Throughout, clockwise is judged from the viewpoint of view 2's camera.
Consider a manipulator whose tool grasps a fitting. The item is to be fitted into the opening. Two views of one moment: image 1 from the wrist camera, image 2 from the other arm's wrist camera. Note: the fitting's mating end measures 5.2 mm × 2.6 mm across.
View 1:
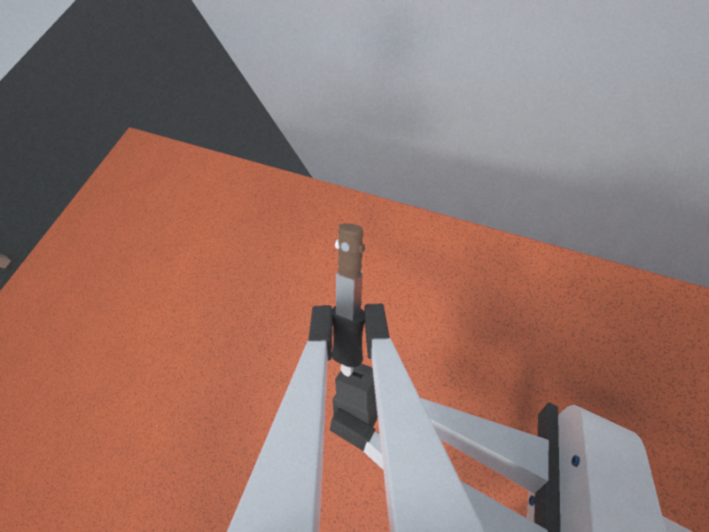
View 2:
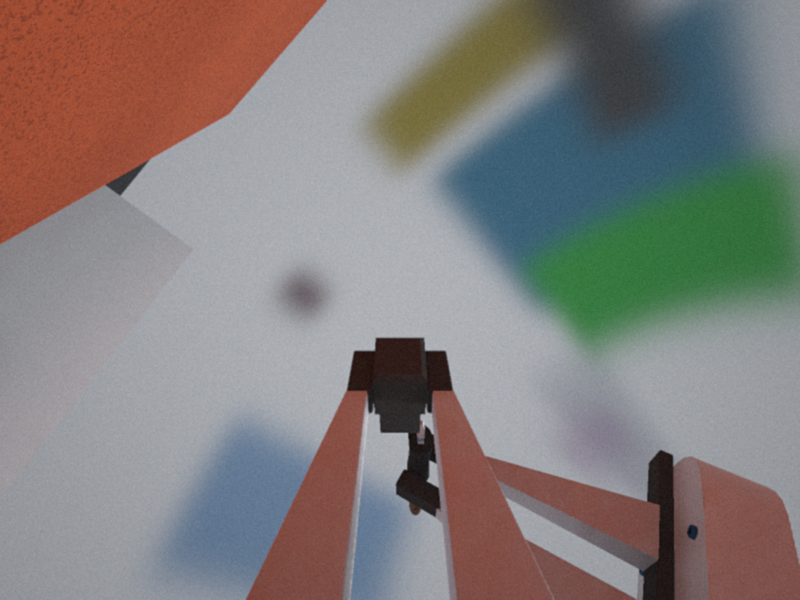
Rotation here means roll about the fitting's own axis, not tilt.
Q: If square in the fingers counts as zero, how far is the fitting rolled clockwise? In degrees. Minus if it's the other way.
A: -31
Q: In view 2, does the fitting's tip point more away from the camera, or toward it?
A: toward
